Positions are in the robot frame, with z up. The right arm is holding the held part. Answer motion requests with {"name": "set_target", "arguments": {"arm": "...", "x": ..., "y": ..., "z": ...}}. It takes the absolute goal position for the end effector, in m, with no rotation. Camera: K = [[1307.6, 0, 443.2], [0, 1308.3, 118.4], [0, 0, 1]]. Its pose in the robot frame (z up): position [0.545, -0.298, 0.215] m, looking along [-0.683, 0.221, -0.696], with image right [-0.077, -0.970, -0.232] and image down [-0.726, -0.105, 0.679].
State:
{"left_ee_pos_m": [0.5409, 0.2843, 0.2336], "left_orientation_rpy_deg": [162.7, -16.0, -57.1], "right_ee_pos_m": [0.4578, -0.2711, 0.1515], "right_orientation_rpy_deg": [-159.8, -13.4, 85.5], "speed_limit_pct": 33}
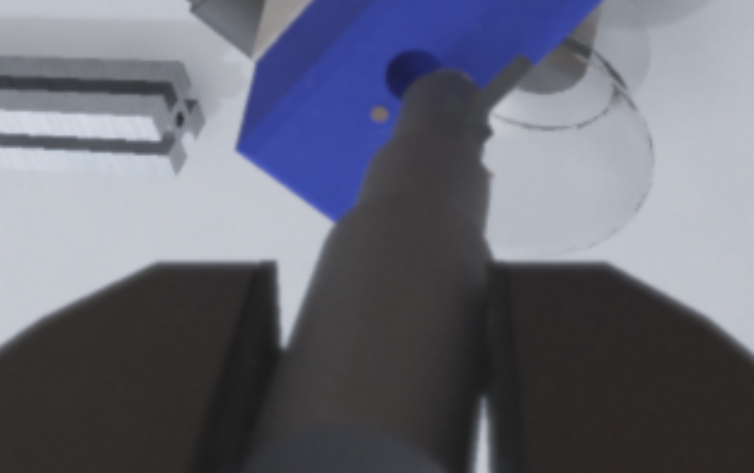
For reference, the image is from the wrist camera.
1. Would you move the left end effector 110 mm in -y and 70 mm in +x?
{"name": "set_target", "arguments": {"arm": "left", "x": 0.6109, "y": 0.1743, "z": 0.2336}}
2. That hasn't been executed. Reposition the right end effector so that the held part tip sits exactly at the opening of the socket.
{"name": "set_target", "arguments": {"arm": "right", "x": 0.4593, "y": -0.2668, "z": 0.1509}}
